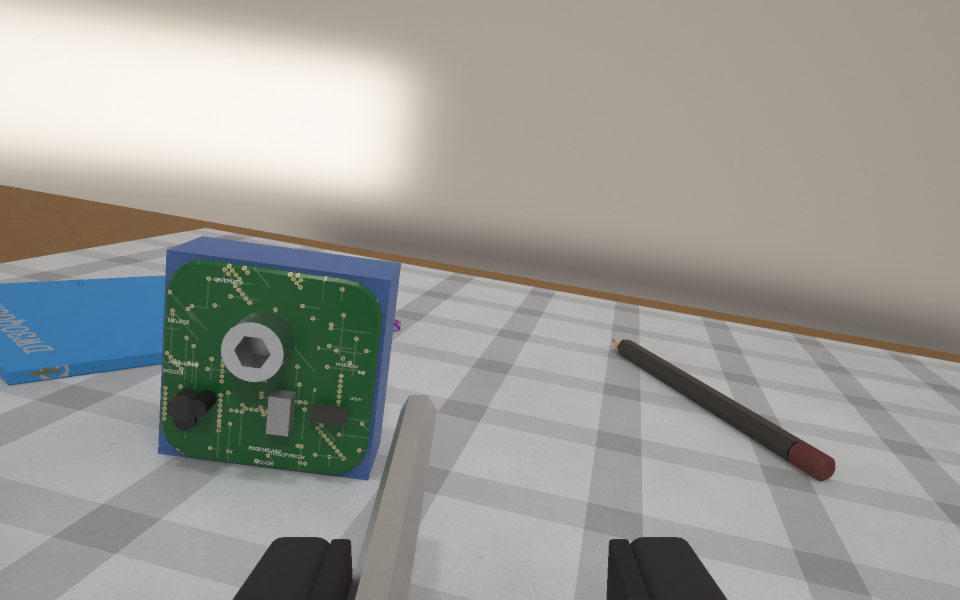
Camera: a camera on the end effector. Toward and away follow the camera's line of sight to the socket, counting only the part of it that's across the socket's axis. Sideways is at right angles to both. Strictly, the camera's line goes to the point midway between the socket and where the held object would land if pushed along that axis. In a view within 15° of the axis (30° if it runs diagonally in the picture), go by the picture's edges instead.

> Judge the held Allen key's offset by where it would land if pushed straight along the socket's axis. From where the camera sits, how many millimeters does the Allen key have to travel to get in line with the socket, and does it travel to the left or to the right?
33 mm, to the left
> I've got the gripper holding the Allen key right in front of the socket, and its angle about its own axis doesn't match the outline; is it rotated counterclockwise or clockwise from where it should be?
It's rotated 8° counterclockwise from where it should be.
